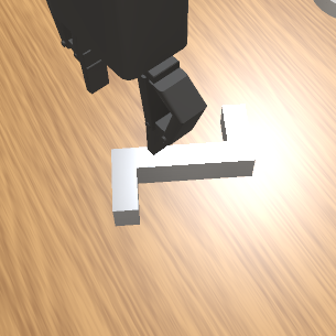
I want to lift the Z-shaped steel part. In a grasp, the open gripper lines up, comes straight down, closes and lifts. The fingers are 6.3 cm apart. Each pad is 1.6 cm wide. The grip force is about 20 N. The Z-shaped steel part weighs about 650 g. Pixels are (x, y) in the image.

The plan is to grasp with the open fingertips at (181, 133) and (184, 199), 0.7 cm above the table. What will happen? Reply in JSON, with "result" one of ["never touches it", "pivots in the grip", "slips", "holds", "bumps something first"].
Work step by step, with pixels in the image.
Way in: clear.
The fingers overlap it by 1.7 cm from their tips.
Width at the pads: 1.9 cm
Once gripped, the pads press on it head-on.
Weight: about 650 g
Center of mass: (182, 162), 0.1 cm horizontally from the middle of where it's gripped
The pads can hold that.
Answer: {"result": "holds"}
